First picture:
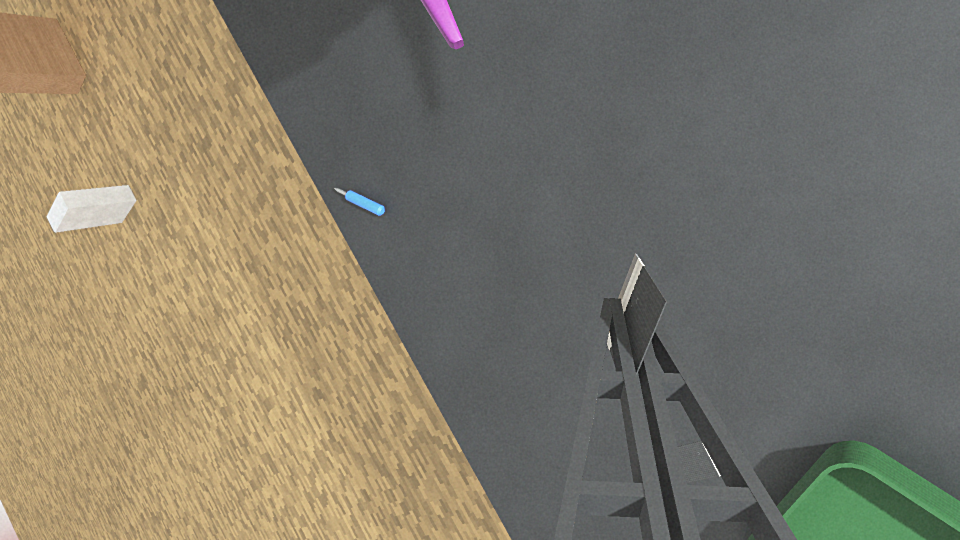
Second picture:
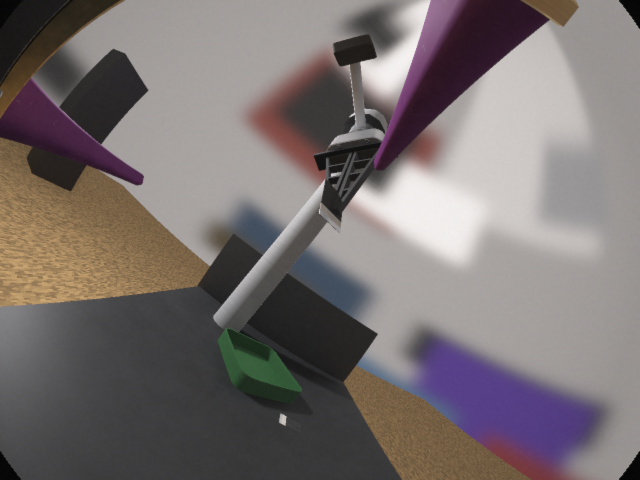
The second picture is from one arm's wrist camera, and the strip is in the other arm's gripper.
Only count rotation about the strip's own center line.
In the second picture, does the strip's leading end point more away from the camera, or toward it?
Toward
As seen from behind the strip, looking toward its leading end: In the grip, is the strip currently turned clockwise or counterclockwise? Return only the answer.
Clockwise
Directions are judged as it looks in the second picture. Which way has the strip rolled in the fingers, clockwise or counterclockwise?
Counterclockwise
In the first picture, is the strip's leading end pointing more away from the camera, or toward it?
Away
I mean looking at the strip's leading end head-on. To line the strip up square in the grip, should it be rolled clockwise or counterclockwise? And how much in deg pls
Clockwise, 15 degrees
